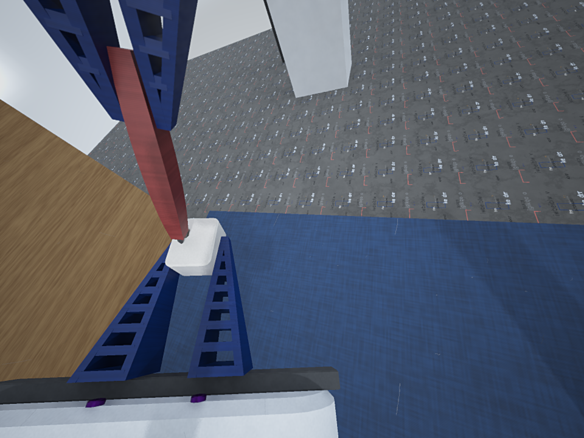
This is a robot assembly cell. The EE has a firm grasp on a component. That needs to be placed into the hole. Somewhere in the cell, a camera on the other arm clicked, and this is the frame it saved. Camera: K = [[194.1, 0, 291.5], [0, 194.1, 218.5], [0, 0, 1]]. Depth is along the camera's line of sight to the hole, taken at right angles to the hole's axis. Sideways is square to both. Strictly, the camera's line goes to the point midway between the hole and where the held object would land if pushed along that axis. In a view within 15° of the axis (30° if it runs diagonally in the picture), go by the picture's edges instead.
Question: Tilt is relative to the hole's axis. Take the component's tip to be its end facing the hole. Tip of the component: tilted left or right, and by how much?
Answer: Left by 19°

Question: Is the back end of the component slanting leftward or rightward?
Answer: It slants rightward.

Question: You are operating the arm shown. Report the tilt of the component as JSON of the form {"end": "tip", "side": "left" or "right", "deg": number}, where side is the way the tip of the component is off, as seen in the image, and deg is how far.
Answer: {"end": "tip", "side": "left", "deg": 19}

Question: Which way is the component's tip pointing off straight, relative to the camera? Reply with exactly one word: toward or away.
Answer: toward

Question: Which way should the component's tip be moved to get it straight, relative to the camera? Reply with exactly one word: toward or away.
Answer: away

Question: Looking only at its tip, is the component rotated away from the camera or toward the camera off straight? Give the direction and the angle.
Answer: Toward the camera, 7°

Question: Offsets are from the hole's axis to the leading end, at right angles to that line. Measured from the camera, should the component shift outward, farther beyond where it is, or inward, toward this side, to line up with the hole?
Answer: Outward

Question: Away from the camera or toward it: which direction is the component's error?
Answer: Toward the camera.

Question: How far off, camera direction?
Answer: 3.9 mm too close to the camera.

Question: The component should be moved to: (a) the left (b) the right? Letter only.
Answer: b
